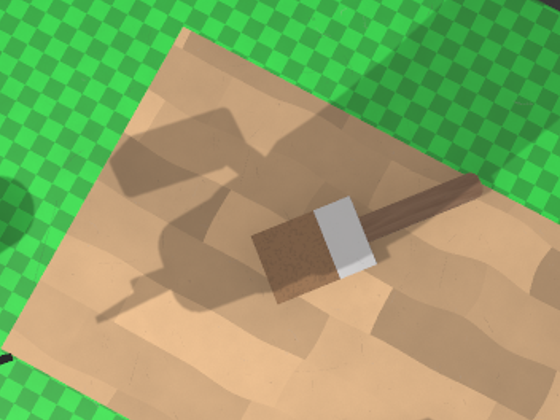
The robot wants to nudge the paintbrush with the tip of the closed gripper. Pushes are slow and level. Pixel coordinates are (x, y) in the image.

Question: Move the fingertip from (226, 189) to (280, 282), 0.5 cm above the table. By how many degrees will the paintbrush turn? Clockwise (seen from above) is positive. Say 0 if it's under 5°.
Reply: -21
